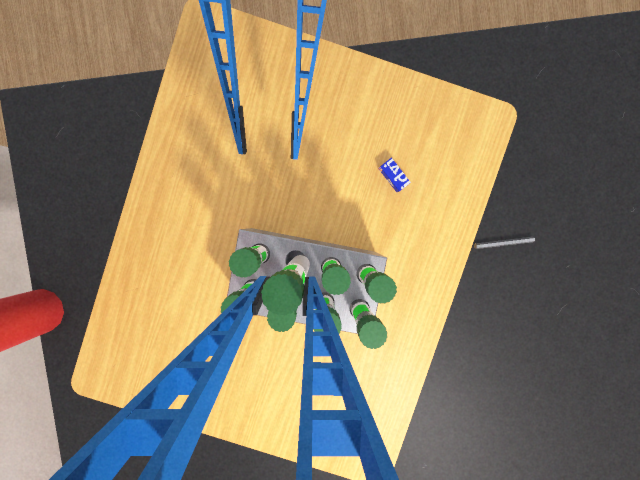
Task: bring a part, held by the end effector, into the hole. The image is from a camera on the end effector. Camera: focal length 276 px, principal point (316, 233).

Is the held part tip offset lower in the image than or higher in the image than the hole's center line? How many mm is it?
1.8 mm lower

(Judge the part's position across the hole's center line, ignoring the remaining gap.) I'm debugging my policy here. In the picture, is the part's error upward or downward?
Downward
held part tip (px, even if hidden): (300, 264)
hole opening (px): (295, 260)
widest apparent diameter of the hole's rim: 21 px
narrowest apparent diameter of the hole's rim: 20 px
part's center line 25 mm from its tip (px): (297, 268)
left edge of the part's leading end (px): (292, 264)
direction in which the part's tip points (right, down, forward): [0.03, -0.03, 1.00]
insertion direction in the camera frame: [-0.01, -0.04, 1.00]

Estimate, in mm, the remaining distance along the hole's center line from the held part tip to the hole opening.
Can't tell exactly when looking along the axis: probably 4 to 32 mm. A look from the side would help.
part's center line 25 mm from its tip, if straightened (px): (299, 269)
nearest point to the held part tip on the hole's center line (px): (294, 262)
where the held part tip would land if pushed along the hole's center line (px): (301, 262)
